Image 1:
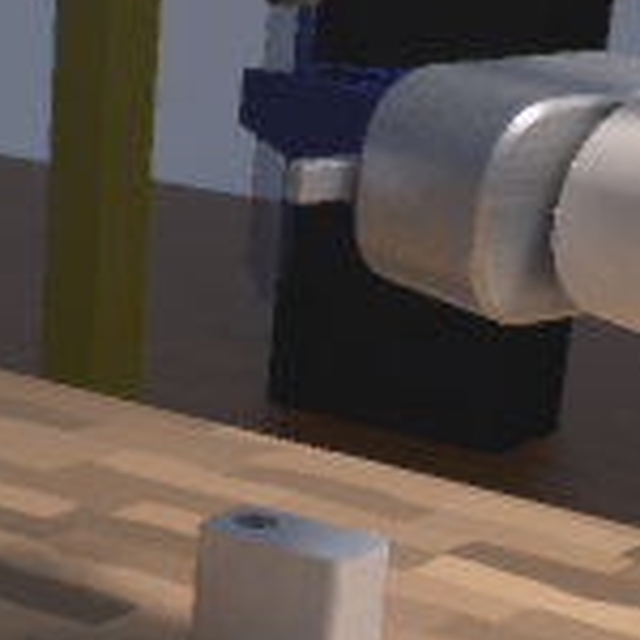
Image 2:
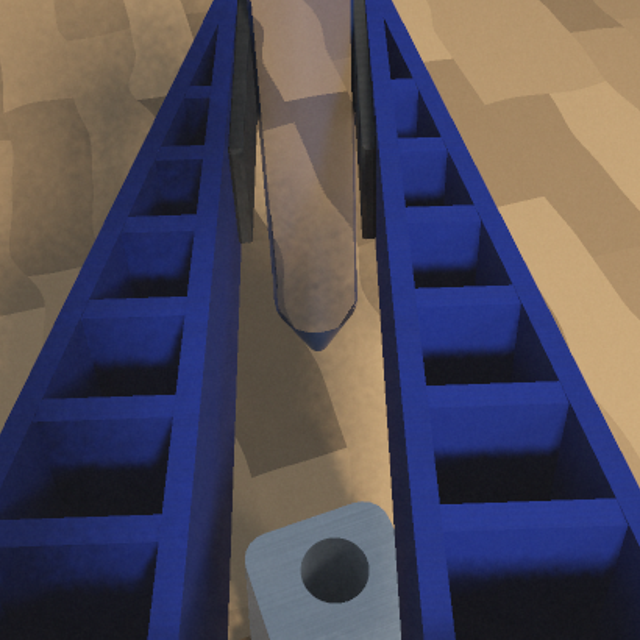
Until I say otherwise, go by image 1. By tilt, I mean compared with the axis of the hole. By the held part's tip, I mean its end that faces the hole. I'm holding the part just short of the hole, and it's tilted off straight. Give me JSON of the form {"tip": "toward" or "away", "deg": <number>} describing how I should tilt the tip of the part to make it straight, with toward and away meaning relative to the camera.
{"tip": "toward", "deg": 4}

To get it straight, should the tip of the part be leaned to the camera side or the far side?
Lean it 4° to the camera side.

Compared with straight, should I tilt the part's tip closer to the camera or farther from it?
Closer to the camera.

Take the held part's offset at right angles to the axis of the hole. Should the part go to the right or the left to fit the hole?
It should go to the right.

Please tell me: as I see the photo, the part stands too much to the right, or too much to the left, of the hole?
Too much to the left

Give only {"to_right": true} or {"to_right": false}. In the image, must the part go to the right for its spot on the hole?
{"to_right": true}

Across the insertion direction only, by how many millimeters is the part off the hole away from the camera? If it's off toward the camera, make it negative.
-1.7 mm

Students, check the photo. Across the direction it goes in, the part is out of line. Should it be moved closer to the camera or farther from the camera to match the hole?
Farther
